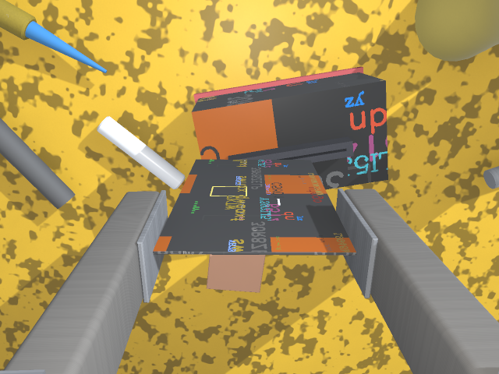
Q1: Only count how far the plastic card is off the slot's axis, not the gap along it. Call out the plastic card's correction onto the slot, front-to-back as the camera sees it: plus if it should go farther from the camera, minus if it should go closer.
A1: +6.4 mm
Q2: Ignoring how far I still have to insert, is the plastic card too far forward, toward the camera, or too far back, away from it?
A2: It's too far forward.
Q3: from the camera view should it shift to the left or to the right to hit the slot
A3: to the right
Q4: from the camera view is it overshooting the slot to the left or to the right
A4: to the left
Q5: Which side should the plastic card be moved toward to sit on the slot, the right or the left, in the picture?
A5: right
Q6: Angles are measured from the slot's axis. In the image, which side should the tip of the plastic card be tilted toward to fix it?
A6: Left
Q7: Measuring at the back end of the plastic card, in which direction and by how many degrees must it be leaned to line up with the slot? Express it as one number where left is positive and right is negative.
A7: -2.1°
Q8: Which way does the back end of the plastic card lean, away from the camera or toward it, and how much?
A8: Toward the camera, 1.7 degrees.
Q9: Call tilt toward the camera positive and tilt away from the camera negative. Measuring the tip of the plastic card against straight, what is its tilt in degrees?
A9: -1.7°
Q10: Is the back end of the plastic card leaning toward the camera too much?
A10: Yes
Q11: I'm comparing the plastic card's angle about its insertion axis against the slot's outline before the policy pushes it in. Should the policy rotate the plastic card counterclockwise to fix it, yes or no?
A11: Yes.
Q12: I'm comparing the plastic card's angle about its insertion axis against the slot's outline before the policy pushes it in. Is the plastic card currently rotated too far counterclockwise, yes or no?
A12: No.
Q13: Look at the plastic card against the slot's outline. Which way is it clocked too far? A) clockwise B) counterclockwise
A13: A
